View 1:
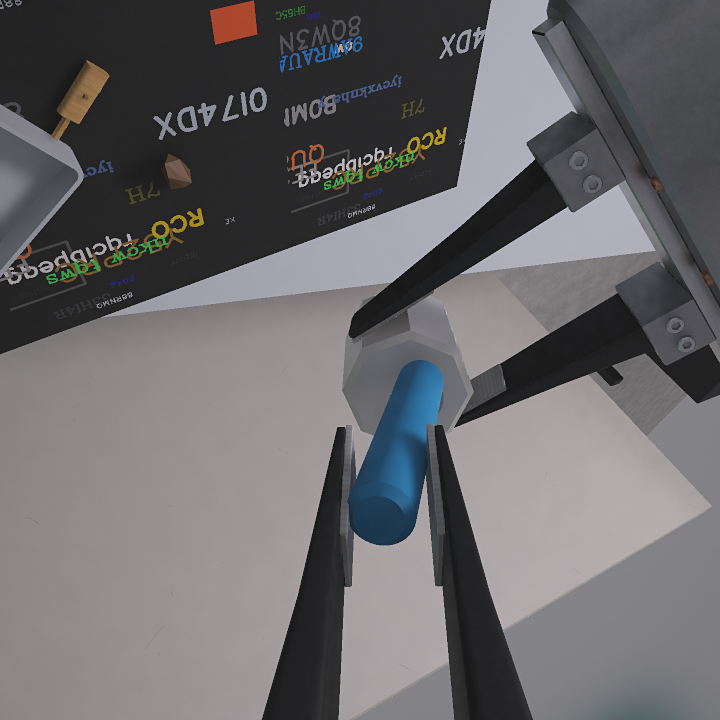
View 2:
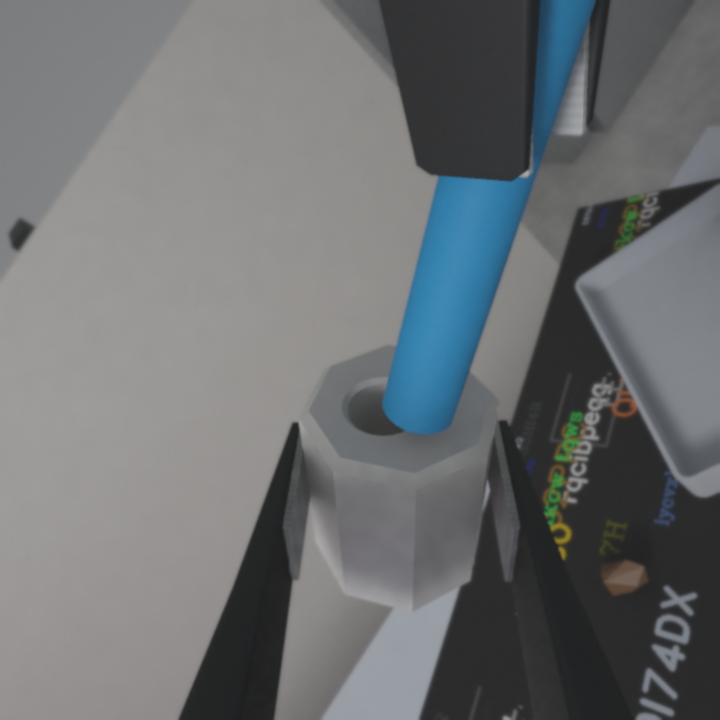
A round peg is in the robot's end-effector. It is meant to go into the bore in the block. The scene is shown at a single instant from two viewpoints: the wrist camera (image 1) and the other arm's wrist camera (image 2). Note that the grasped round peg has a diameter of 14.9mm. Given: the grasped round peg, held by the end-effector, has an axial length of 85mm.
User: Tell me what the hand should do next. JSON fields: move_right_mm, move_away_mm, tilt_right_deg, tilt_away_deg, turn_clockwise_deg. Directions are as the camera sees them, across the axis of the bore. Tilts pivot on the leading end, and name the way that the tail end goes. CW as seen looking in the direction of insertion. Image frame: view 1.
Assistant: {"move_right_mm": -2.6, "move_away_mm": 8.8, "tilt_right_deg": 9, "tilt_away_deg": 8, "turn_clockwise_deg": 0}

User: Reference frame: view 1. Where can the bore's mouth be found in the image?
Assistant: (416, 400)

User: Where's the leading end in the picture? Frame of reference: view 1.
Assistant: (421, 379)

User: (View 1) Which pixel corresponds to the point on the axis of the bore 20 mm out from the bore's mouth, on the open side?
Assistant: (421, 430)

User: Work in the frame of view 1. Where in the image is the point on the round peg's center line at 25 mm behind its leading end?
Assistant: (412, 408)

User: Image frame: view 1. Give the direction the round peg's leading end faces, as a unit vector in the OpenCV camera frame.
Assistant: [0.19, -0.31, 0.93]

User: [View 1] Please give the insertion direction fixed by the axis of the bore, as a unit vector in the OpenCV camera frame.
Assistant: [0.01, -0.42, 0.91]

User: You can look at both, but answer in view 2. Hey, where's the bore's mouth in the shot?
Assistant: (383, 405)

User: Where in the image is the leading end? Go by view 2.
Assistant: (415, 416)

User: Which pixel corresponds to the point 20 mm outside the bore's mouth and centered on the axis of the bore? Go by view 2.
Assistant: (382, 332)

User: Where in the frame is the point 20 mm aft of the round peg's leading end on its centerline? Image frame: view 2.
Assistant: (439, 337)

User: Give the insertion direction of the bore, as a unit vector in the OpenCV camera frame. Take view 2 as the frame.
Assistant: [0.04, 0.76, 0.65]

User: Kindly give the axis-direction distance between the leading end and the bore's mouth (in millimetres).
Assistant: 3.0

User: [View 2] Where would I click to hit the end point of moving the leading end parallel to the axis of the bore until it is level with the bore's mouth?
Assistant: (415, 426)

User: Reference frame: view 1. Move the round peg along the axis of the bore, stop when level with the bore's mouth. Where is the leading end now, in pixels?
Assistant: (420, 375)

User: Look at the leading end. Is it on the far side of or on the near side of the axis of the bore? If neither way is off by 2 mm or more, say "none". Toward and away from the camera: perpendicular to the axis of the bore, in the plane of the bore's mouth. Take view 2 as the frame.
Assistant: near side

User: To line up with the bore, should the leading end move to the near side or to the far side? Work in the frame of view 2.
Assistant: far side
